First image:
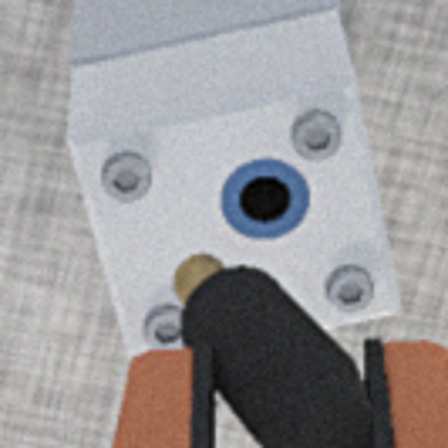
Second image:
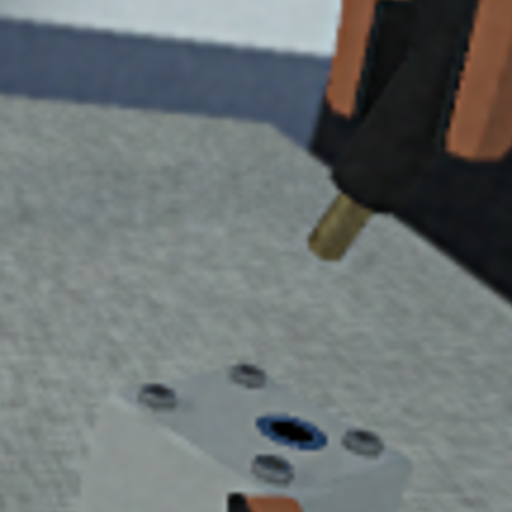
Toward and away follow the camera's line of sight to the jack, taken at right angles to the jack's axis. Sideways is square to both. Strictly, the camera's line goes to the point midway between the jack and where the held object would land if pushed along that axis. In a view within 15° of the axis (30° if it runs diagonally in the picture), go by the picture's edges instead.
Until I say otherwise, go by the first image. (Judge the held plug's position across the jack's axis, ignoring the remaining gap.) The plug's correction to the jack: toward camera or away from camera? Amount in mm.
Away from camera, 4.5 mm.

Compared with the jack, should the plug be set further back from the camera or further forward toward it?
Further back

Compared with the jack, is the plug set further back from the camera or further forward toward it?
Further forward

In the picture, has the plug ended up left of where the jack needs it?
Yes

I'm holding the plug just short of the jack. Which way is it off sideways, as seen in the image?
Left.

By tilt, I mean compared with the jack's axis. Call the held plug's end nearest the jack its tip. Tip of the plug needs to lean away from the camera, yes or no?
No

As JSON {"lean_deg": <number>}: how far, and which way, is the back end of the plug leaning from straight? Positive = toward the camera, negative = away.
{"lean_deg": 5.3}

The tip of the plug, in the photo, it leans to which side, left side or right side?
left

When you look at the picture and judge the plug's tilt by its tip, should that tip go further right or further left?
The tip should go further right.

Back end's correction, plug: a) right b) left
b
